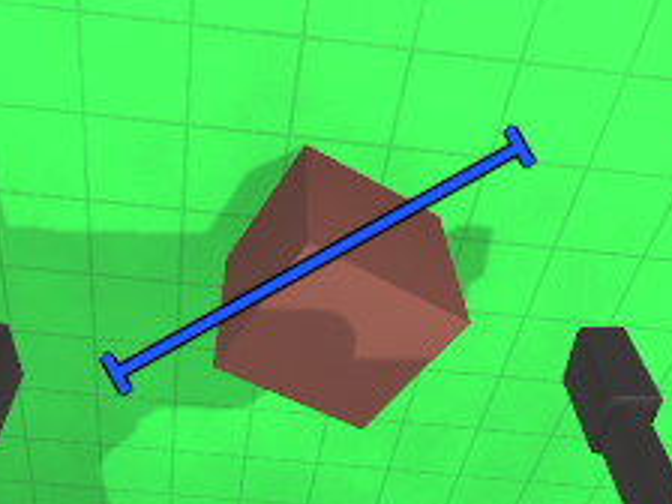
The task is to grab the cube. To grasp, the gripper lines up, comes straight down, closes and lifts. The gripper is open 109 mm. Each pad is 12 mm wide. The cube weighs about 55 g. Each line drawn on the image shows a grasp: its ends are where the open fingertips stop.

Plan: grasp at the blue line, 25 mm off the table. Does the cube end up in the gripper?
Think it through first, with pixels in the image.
Open fingertips: (116, 373) and (519, 146)
Way in: clear.
The fingers overlap it by 14 mm from their tips.
Width at the pads: 44 mm
Once gripped, the pads press on it about 10° from head-on.
Weight: about 55 g
Center of mass: (333, 286), 13 mm horizontally from the middle of where it's gripped
The pads can hold that.
Answer: Yes.
